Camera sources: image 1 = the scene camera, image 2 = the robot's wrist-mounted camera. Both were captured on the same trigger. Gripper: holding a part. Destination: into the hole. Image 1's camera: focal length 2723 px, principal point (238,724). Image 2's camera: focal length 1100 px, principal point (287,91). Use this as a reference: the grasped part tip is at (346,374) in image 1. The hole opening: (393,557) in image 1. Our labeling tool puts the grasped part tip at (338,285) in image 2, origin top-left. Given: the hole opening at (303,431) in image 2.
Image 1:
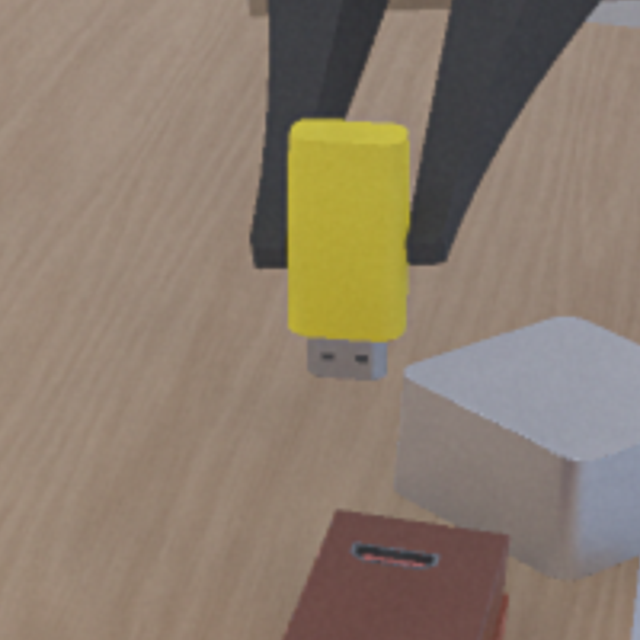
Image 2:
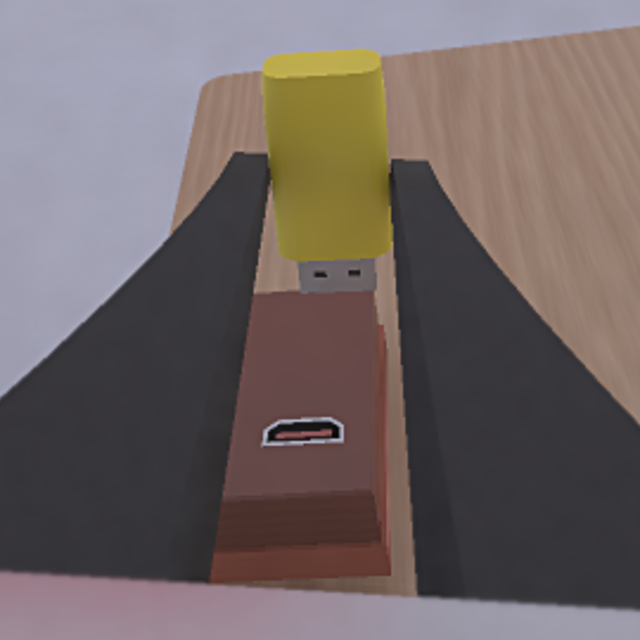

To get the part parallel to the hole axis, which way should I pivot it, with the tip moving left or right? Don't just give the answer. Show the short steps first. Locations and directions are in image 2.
Tip at (338,285)
30 mm back along its center line: (327,142)
If it were straight, that would be at (317,146)
The difference has a component of 11.3 px right
At about 5.82 px/mm, that's 11.3 / 5.82 = 1.9 mm
Its rear end leans asin(1.9 / 30) = 4° that way, so its tip points left
Answer: right

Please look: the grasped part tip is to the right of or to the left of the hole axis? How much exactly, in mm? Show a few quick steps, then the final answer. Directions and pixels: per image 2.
Tip at (338,285), hole at (303,431)
Gap along the axis ≈ 35.2 mm
Pushed straight in, it lands at (361,426)
Its miss has a component of 57.4 px right
Scale that way ≈ 5.02 px/mm
Offset = 57.4 / 5.02 = 11.4 mm
Answer: 11.4 mm right

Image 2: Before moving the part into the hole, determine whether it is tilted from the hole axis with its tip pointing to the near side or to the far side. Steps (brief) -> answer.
If it were straight, the part would be seen about 52° from end-on
It's seen about 54° from end-on
Its rear end leans 54 - 52 = 2° to the far side, so its tip points to the near side
Answer: near side

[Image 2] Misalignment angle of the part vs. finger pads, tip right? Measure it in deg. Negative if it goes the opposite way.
6
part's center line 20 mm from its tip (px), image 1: (347,269)
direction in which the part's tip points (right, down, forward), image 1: [0.01, 0.83, 0.55]
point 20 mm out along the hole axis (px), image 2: (289,354)
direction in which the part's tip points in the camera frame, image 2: [0.09, 0.90, 0.43]
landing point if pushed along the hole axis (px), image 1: (332,548)
